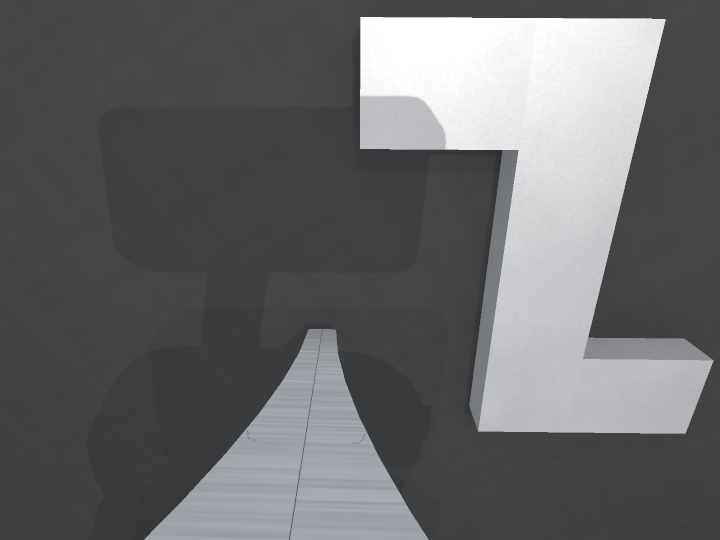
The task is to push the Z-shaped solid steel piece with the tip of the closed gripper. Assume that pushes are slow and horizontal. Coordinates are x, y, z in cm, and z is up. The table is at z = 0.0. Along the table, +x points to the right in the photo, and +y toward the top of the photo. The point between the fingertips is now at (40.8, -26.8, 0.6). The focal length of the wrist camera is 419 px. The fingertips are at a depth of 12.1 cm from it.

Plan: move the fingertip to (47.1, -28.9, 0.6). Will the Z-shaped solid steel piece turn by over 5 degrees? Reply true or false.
true
